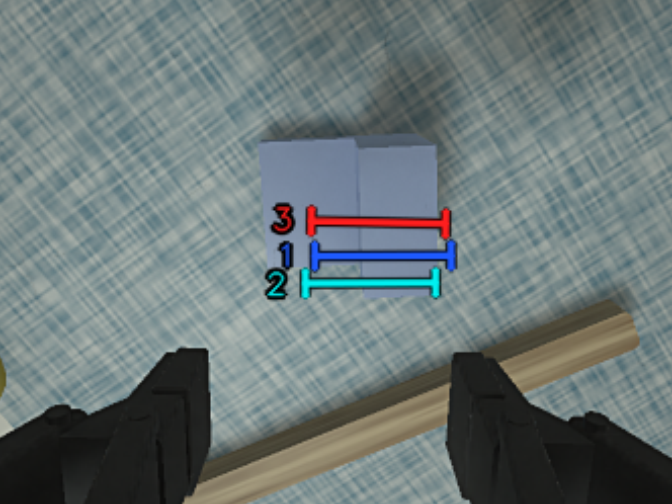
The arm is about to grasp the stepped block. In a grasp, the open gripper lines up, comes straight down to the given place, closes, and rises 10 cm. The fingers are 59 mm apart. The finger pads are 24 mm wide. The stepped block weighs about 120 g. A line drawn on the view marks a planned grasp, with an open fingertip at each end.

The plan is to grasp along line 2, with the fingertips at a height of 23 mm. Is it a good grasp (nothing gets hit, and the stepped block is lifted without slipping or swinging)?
Yes
